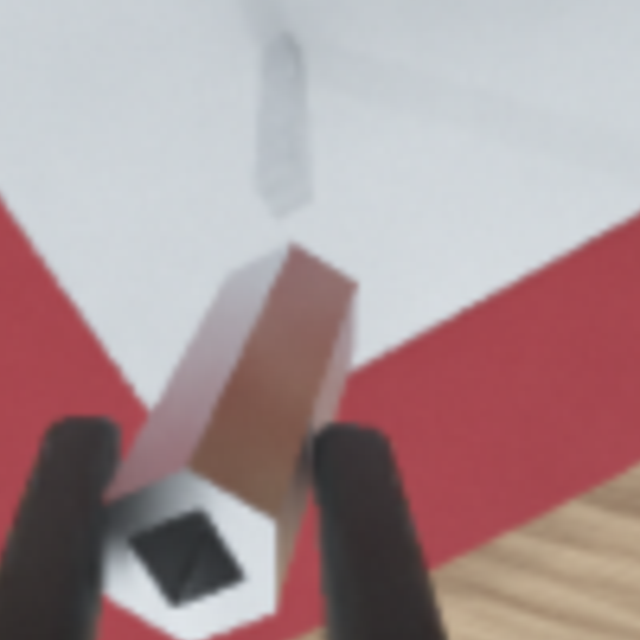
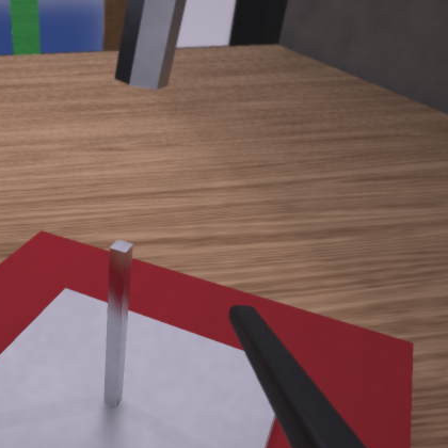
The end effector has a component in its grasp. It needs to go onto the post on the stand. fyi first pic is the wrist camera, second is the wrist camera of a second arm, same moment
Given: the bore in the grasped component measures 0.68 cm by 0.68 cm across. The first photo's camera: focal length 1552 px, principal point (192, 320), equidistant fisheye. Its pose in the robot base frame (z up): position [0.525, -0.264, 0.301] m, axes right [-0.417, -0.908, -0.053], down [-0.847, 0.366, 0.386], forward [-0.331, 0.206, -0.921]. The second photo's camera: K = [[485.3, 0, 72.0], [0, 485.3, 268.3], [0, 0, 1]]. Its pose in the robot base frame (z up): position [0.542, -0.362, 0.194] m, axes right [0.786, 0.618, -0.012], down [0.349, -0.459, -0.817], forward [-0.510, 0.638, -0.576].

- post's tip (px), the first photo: (284, 191)
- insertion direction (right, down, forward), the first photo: [0.05, -0.39, 0.92]
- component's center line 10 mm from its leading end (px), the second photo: (148, 44)
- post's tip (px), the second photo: (121, 245)
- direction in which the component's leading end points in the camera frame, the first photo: [0.21, -0.38, 0.90]
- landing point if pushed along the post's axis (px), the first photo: (289, 149)
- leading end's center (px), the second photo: (140, 83)
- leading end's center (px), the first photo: (292, 310)
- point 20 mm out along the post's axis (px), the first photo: (284, 241)
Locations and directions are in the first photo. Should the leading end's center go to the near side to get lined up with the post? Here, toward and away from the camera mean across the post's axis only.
no
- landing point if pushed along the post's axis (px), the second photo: (129, 254)
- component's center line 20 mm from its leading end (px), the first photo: (256, 396)
